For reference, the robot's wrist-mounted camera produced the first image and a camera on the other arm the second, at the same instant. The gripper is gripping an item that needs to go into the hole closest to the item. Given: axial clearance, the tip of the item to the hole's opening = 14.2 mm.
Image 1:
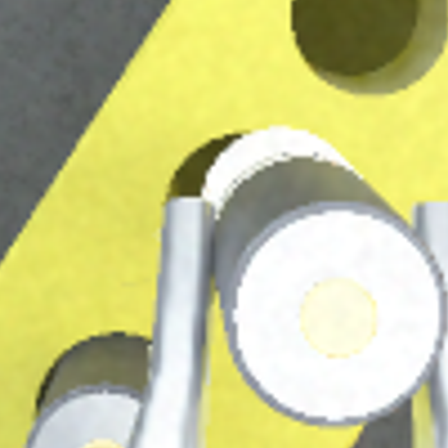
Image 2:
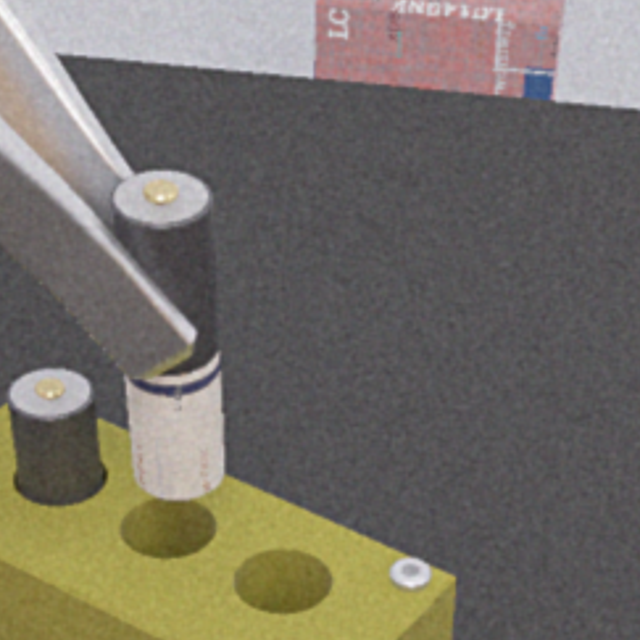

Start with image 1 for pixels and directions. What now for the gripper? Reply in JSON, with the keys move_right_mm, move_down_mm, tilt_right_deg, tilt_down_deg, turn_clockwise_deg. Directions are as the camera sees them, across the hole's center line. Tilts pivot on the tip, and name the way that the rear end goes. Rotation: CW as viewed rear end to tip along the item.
{"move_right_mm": -3.1, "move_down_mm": 2.7, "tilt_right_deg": -3, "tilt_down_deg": 0, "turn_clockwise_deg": 0}
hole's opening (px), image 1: (244, 213)
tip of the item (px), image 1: (279, 205)
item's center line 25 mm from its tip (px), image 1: (303, 250)
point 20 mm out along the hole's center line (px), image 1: (245, 246)
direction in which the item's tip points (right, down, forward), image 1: [-0.10, 0.03, 0.99]
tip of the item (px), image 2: (179, 471)
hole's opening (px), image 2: (168, 527)
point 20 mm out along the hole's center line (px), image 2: (162, 429)
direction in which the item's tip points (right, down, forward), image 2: [-0.04, 0.67, 0.74]
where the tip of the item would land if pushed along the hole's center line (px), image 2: (183, 540)
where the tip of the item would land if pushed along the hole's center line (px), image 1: (276, 186)
